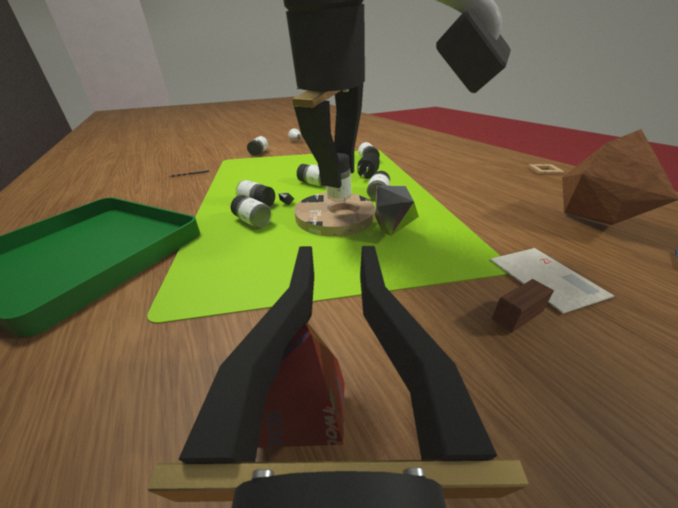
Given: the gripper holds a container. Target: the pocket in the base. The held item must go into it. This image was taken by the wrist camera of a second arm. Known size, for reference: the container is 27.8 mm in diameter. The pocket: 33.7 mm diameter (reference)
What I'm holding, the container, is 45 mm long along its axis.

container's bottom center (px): (339, 196)
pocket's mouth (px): (343, 207)
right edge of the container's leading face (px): (349, 196)
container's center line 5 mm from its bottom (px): (338, 192)
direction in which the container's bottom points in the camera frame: [0.06, 0.77, 0.63]
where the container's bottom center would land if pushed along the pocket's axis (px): (339, 208)

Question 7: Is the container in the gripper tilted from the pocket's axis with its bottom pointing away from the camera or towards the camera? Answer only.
away

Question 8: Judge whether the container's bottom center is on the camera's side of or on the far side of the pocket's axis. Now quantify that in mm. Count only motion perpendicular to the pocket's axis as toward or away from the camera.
Hard to tell from this view: probably between 8.0 mm to the camera's side and 4.0 mm to the far side. I'd look again from closer, or from another side.
